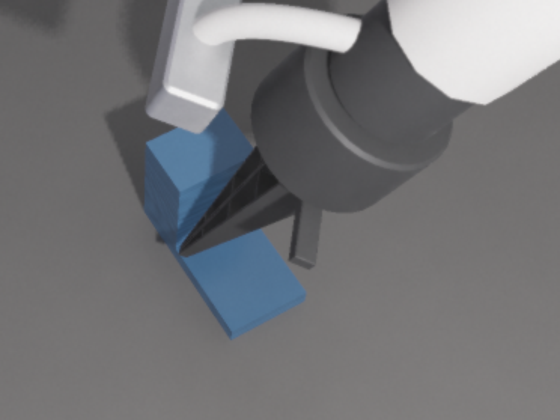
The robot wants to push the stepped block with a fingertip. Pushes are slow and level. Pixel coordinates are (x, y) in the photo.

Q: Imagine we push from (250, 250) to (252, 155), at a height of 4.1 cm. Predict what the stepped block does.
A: It slides, and turns counterclockwise by about 20° (seen from above).
